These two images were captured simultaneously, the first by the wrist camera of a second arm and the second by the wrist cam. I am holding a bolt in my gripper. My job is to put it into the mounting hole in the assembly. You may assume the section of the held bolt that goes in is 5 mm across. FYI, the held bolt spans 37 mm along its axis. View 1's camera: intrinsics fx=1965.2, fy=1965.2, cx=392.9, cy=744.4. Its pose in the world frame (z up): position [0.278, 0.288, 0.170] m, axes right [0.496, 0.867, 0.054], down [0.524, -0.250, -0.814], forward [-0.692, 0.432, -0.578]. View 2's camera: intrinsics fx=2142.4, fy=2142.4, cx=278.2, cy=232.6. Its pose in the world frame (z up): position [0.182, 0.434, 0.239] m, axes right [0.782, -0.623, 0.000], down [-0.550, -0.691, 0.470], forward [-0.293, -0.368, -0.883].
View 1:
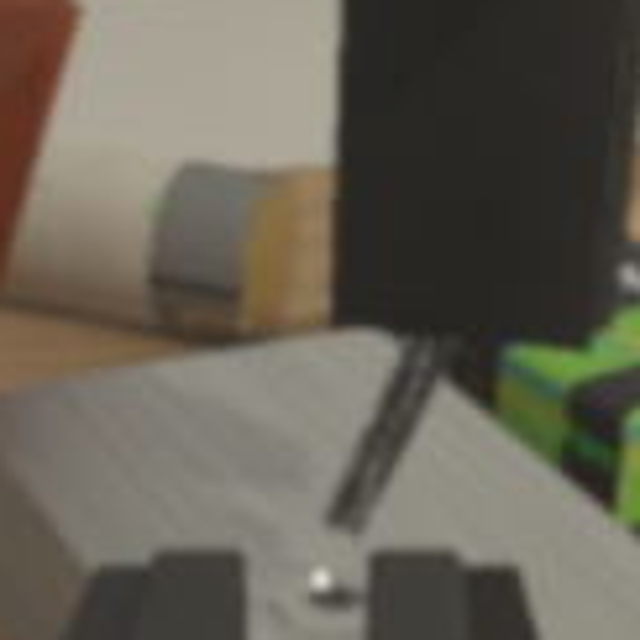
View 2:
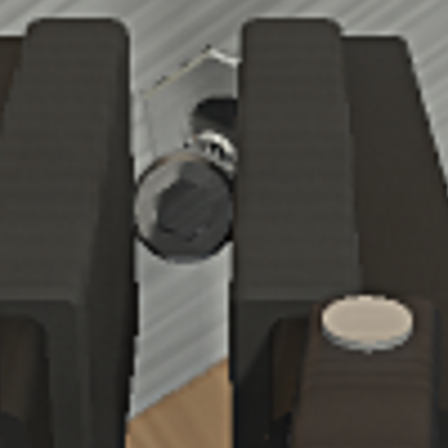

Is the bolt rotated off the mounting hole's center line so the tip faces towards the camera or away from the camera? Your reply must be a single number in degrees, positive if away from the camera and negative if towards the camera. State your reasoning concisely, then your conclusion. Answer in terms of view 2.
If it were straight, the bolt would be seen about 26° from end-on
It's seen about 6° from end-on
Its back end leans 26 - 6 = 20° towards the camera, so its tip points away from the camera
Answer: 20
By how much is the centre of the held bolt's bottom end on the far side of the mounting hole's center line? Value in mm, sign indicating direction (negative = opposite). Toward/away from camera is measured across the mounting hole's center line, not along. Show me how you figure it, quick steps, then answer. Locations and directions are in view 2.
View 2: tip at (207,160), mounting hole at (220,128)
View 1: tip at (340,526), mounting hole at (333,592)
Let g be the gap along the axis, d the offset away from view 2's camera, and s the offset to the right in view 2
s ≈ -1.0 mm
In view 2 it looks 2.9 mm out along the axis: 0.43 g + 0.9 d + 0.01 s = 2.9
In view 1 it looks 6.6 mm out along the axis: 0.86 g + 0.11 d - 0.5 s = 6.6
Solving: g = 7.1 mm, d = -0.2 mm
Answer: -0.2
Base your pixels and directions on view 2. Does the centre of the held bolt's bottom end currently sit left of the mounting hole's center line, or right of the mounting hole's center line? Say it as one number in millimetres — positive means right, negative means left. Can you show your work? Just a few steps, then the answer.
Tip at (207,160), mounting hole at (220,128)
Gap along the axis ≈ 7.2 mm
Pushed straight in, it lands at (210,125)
Its miss has a component of 10.9 px left
Scale that way ≈ 11.26 px/mm
Offset = 10.9 / 11.26 = 1.0 mm
Answer: -1.0
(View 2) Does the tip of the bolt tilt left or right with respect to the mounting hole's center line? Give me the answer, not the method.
right
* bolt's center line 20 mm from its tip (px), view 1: (422,361)
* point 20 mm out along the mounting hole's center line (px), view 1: (341,413)
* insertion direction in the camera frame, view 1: [-0.05, 0.81, 0.58]
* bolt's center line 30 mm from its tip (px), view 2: (189,199)
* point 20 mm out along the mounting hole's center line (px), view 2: (215,234)
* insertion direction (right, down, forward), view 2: [0.00, -0.47, 0.88]
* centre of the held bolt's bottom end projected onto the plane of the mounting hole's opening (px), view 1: (338,587)
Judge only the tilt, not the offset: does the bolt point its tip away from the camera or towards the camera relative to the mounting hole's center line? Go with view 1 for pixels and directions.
away
